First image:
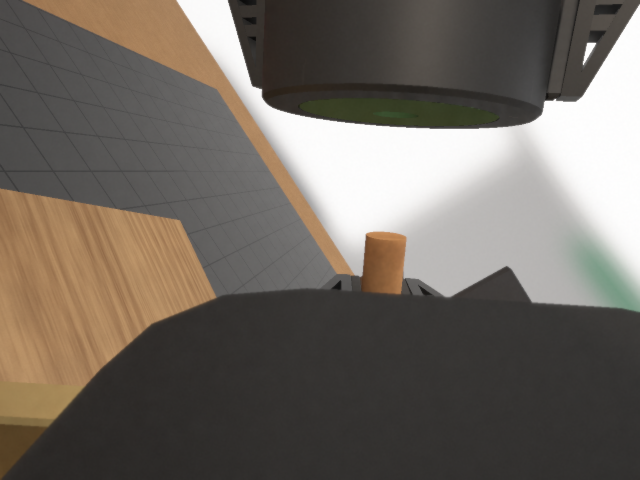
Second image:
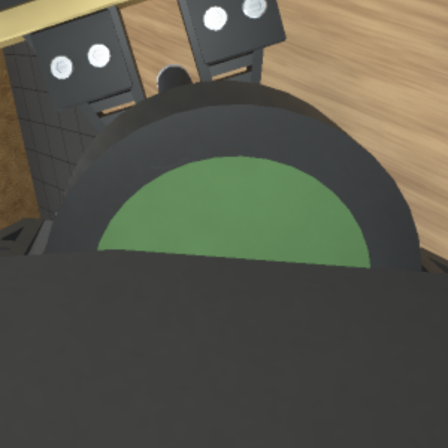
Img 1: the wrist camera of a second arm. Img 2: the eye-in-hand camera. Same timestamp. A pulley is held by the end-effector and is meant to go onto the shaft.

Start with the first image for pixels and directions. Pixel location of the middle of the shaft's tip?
(386, 235)
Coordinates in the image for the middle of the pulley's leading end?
(395, 114)
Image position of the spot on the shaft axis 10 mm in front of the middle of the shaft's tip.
(390, 186)
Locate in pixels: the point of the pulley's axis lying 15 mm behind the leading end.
(403, 29)
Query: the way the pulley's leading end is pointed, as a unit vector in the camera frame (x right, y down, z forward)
[-0.07, 0.98, 0.19]
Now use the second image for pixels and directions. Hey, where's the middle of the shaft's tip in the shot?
(203, 192)
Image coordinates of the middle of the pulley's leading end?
(216, 234)
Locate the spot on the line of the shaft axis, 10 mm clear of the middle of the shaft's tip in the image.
(208, 210)
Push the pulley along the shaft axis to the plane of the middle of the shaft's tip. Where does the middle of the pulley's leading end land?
(204, 187)
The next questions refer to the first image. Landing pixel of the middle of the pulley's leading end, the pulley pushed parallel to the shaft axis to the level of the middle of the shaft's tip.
(384, 236)
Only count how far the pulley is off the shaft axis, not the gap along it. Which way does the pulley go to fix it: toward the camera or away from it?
Away from the camera, 0.9 mm.
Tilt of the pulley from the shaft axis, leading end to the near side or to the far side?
Near side
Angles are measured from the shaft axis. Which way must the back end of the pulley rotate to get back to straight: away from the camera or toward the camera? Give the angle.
Toward the camera, 2°
